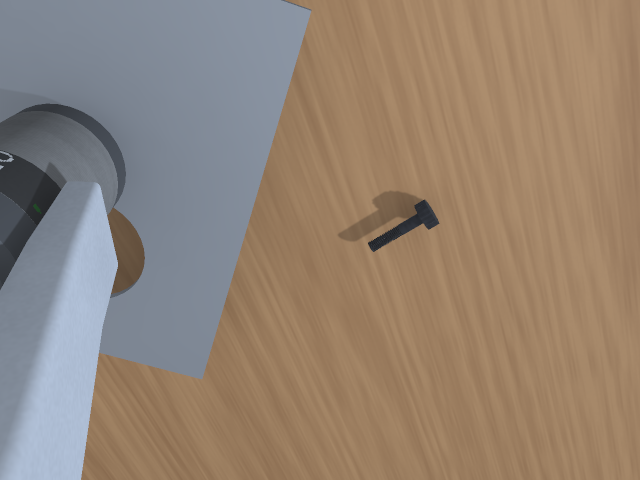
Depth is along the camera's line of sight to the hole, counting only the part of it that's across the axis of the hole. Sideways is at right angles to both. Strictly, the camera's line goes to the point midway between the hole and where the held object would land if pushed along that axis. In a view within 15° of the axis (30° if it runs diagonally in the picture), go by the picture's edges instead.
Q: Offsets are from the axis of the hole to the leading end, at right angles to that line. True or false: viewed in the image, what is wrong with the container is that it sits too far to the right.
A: False
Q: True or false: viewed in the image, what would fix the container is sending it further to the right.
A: True
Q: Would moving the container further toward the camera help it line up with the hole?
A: No
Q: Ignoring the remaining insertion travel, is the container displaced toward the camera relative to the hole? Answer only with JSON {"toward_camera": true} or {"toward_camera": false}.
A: {"toward_camera": true}
